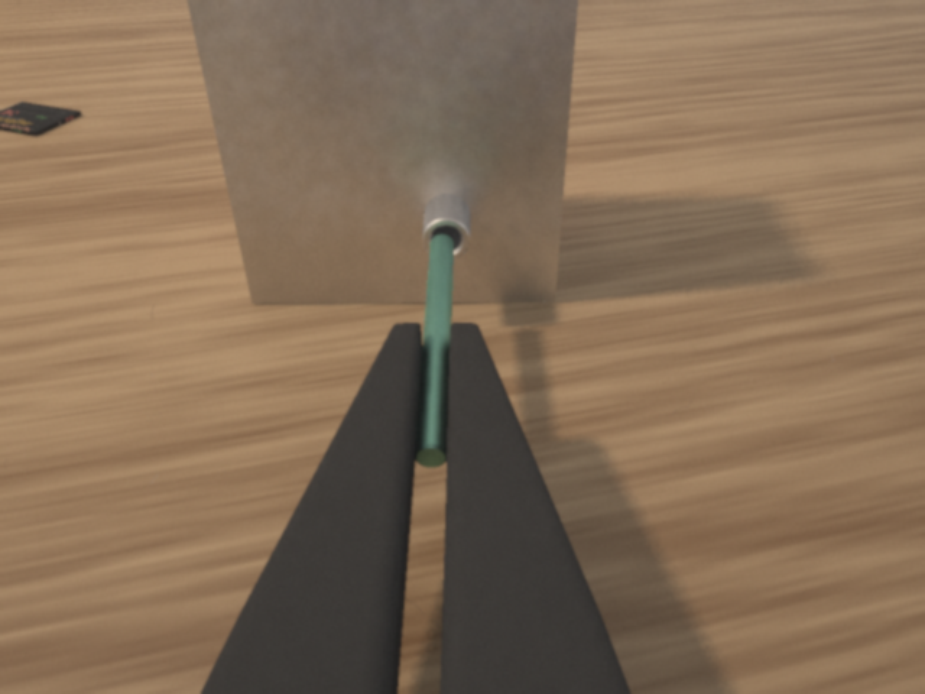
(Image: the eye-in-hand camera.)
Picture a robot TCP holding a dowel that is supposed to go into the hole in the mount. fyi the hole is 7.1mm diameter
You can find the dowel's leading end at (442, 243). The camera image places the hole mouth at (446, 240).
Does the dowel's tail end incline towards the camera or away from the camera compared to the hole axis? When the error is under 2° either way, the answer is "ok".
ok
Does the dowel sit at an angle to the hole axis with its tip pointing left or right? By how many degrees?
0°
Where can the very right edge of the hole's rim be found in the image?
(461, 241)
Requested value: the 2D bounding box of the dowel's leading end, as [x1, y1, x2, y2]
[432, 235, 451, 252]
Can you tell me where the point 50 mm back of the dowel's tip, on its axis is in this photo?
(434, 385)
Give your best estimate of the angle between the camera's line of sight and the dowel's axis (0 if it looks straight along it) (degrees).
30°
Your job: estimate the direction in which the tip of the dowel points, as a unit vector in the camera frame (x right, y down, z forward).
[0.00, -0.60, 0.80]
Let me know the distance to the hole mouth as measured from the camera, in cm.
17.8 cm
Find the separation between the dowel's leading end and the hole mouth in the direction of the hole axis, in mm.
1.6 mm
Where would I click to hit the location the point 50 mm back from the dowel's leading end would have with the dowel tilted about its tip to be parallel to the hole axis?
(434, 385)
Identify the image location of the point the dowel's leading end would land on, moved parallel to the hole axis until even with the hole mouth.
(442, 240)
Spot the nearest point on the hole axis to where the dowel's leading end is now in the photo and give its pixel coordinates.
(446, 244)
